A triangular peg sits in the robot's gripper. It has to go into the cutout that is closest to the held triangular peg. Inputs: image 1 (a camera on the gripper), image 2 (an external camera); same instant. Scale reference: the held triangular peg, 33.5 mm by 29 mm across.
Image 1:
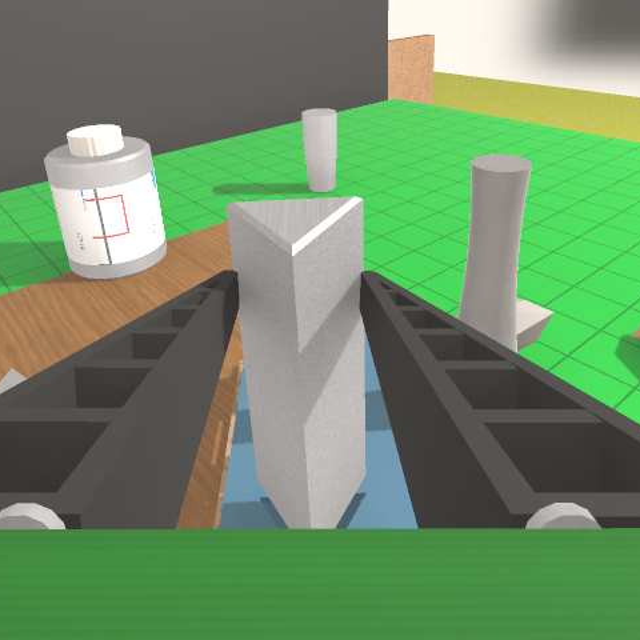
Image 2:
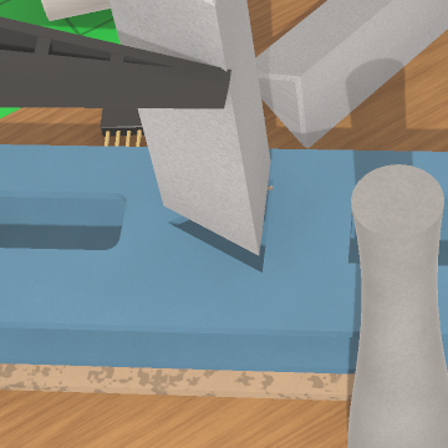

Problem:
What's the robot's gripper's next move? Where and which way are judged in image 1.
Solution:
It's lined up and straight, so push it straight in.
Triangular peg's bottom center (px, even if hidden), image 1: (312, 506)
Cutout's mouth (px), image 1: (313, 522)
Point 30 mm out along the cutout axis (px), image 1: (308, 447)
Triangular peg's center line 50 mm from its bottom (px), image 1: (303, 369)
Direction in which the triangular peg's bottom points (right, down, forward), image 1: [0.05, 0.91, 0.41]
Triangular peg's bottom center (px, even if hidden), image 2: (231, 209)
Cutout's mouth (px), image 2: (234, 223)
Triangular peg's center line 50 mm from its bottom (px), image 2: (207, 86)
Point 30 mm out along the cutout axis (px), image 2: (220, 155)
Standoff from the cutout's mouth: 6.5 mm
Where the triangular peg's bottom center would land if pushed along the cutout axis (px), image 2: (234, 223)
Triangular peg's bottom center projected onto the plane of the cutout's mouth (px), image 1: (313, 522)
